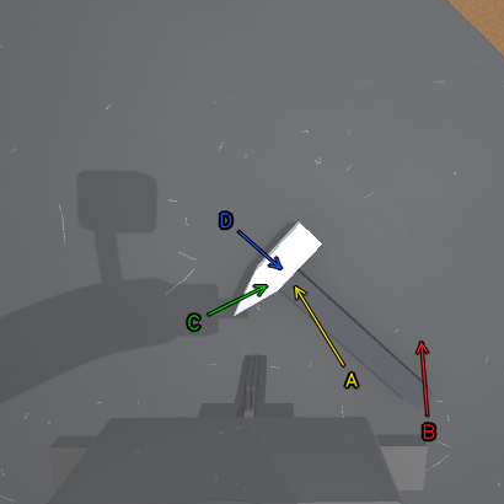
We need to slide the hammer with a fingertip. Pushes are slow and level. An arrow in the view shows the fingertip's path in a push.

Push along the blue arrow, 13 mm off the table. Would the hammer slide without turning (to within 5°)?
Yes.
